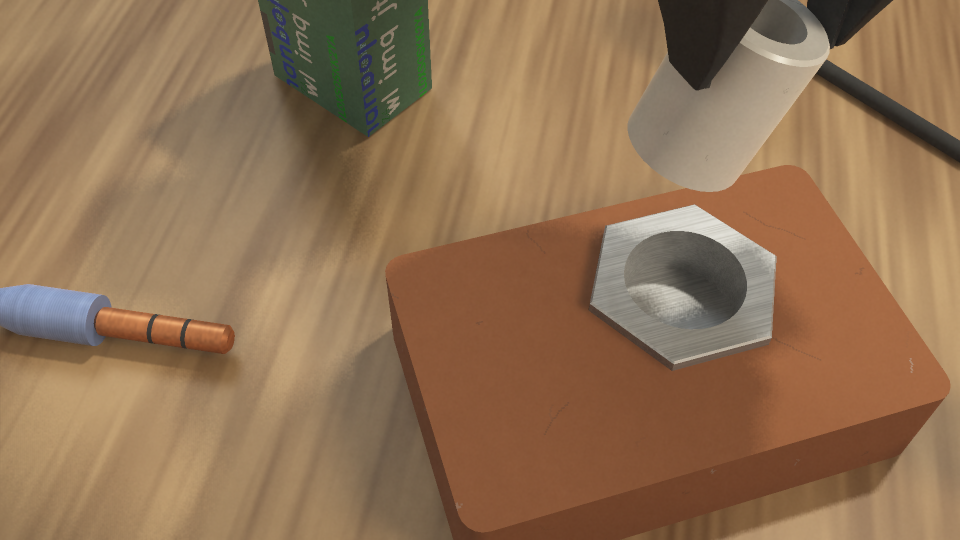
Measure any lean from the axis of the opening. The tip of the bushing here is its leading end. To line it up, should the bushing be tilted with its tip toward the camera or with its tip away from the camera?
Tilt it 9.1° with its tip away from the camera.
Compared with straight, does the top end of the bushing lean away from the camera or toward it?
away
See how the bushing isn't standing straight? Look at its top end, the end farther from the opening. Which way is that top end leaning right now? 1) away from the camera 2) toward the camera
1
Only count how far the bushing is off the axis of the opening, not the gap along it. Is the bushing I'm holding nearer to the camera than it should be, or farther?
It's farther than it should be.
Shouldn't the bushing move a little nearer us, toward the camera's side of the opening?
Yes
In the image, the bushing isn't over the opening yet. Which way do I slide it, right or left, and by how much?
Right, 6.6 mm
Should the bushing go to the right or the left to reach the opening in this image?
The right
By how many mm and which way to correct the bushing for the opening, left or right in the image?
6.6 mm right
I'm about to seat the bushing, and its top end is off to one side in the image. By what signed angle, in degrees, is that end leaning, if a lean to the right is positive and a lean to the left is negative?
16.1°
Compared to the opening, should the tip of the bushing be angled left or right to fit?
Right.
